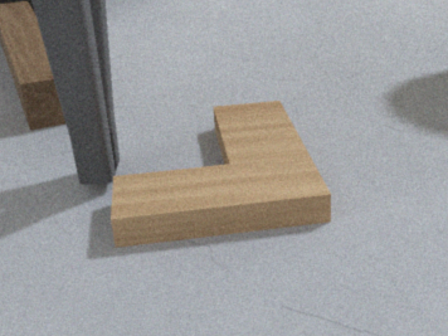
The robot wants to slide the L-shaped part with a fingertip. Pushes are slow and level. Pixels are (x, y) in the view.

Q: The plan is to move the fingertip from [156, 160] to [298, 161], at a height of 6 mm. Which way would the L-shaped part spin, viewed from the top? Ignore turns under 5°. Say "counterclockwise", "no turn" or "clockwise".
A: clockwise
